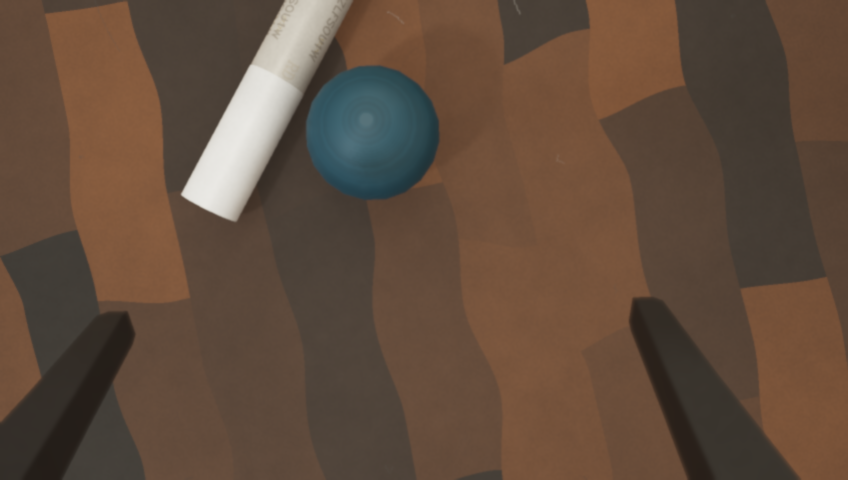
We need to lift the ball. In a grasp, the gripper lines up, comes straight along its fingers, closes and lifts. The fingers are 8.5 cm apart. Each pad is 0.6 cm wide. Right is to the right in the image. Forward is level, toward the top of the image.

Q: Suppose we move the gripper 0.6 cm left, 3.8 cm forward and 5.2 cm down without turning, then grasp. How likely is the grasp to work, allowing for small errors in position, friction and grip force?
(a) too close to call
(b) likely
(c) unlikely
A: a

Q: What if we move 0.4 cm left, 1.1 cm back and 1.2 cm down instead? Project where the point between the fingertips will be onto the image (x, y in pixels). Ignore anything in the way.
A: (365, 372)

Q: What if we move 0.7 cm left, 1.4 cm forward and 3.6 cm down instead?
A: (364, 243)

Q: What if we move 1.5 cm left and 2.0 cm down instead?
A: (315, 308)

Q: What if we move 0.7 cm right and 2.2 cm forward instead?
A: (420, 189)

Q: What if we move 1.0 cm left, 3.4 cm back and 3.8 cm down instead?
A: (350, 456)

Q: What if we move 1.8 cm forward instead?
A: (379, 207)

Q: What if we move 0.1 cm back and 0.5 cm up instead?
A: (376, 326)
